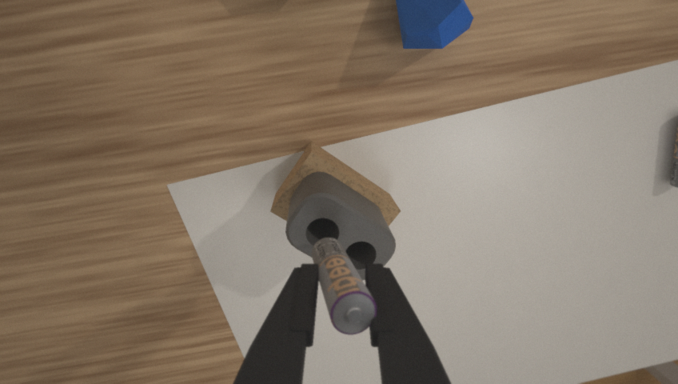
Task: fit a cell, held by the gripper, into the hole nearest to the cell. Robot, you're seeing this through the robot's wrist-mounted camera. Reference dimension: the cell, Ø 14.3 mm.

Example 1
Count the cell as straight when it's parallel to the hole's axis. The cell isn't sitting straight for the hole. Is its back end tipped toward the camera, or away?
Toward
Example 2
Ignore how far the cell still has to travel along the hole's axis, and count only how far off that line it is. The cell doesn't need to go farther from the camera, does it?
No, it doesn't.
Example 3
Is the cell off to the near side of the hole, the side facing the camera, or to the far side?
far
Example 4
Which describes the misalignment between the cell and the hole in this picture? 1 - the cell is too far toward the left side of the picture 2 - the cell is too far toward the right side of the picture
2
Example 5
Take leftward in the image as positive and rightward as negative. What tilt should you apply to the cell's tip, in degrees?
-7°
